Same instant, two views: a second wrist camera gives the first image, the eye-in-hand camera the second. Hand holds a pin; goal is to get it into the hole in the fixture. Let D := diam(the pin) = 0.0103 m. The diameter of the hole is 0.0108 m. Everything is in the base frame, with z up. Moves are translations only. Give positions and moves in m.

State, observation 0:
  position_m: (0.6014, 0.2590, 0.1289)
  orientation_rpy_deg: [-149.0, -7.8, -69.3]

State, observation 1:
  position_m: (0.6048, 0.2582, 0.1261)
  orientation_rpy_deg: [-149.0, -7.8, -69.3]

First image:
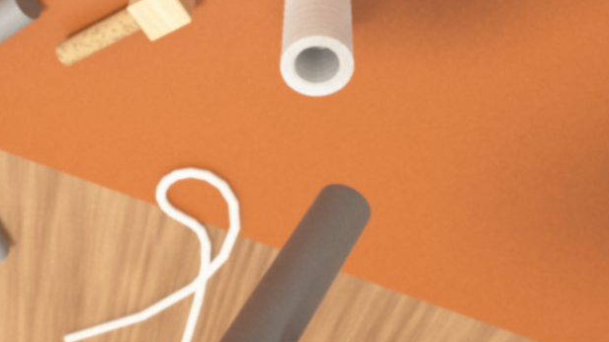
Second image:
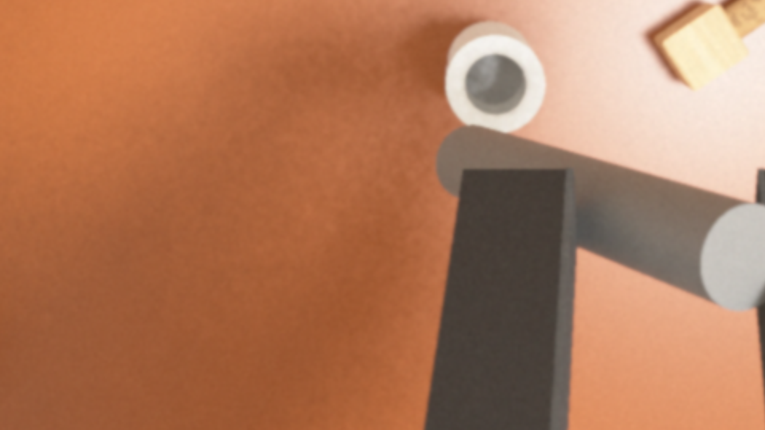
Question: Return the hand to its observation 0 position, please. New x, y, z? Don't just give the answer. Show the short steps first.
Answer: Now at (0.6048, 0.2582, 0.1261)
Move by (-0.0034, 0.0008, 0.0028)
x: 0.6048 - 0.0034 = 0.6014
y: 0.2582 + 0.0008 = 0.2590
z: 0.1261 + 0.0028 = 0.1289
Final answer: (0.6014, 0.2590, 0.1289)
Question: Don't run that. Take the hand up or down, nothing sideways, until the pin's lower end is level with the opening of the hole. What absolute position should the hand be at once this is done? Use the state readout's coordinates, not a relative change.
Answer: (0.6048, 0.2582, 0.0750)
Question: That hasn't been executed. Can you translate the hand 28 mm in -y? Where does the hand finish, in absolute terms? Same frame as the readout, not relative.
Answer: (0.6048, 0.2302, 0.1261)
